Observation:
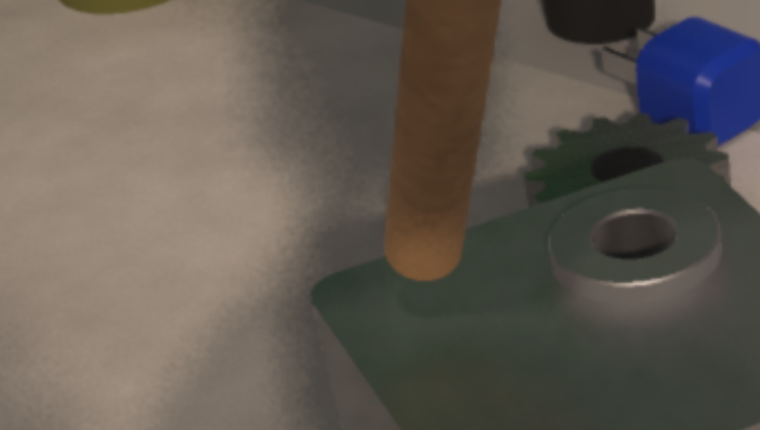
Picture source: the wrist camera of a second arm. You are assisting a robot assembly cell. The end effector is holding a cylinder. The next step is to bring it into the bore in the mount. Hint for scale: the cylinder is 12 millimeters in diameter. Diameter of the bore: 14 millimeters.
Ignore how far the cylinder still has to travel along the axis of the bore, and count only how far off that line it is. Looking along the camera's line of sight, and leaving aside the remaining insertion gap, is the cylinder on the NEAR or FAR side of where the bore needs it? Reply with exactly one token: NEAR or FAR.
NEAR
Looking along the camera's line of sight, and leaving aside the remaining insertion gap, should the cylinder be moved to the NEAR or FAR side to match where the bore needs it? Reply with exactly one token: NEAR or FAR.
FAR
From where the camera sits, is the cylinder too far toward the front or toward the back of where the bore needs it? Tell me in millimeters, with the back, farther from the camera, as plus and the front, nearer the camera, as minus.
-10 mm
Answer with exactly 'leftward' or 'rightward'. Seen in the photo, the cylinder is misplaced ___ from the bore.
leftward
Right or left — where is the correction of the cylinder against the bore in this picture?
Right
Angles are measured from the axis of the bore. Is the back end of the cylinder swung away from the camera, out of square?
No
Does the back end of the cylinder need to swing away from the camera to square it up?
Yes
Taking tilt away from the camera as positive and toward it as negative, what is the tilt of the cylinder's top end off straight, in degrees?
-27°
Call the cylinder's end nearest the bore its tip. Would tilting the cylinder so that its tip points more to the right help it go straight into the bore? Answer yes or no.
yes
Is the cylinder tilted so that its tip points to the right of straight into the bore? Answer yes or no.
no
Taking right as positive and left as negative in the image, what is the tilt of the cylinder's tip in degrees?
-10°
